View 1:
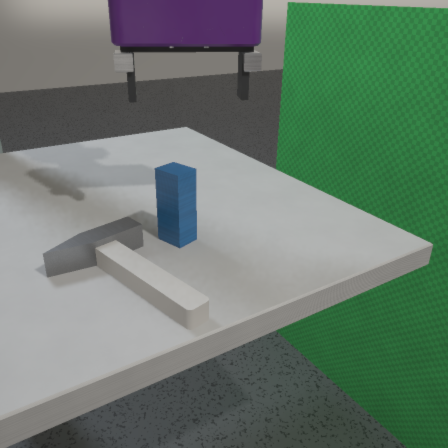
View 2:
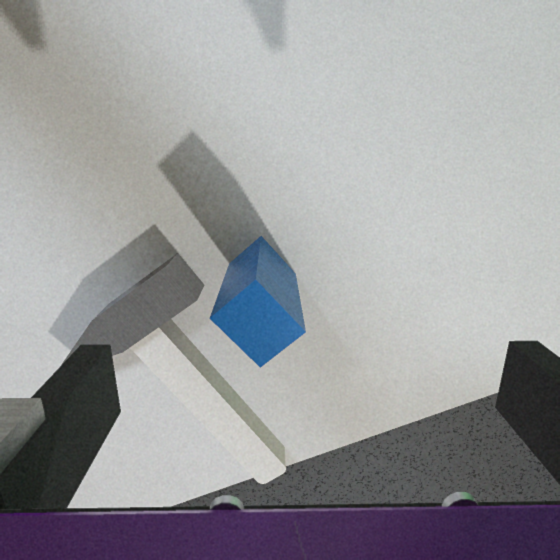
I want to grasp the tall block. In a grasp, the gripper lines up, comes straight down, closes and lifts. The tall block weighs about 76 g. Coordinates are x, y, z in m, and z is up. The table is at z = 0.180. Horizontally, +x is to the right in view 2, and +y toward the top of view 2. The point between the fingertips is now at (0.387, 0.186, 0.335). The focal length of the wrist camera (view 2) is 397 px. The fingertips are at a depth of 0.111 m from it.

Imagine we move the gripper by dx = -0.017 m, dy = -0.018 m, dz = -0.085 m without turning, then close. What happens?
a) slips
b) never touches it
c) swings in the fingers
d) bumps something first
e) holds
e

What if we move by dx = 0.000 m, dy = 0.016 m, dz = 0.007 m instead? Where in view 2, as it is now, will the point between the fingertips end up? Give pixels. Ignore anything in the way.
(314, 336)

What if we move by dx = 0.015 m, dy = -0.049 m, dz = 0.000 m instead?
(354, 508)

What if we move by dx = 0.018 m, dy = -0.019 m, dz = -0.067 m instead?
(335, 330)

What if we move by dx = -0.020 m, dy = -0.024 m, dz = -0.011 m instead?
(244, 421)

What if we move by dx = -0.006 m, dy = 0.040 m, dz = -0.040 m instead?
(285, 210)

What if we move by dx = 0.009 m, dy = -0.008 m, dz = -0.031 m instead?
(326, 346)

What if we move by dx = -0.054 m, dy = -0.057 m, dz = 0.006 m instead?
(131, 548)
